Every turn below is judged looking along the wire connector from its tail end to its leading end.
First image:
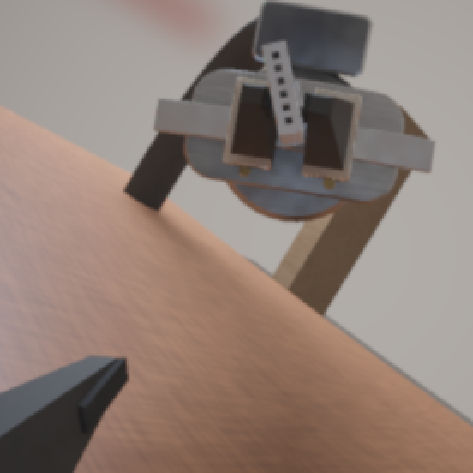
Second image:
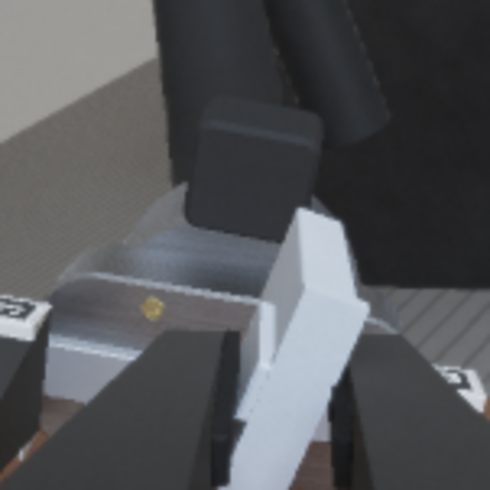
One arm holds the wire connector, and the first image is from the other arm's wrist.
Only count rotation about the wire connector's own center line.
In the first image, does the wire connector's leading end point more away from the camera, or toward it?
toward
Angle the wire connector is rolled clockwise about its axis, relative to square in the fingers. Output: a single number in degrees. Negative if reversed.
21
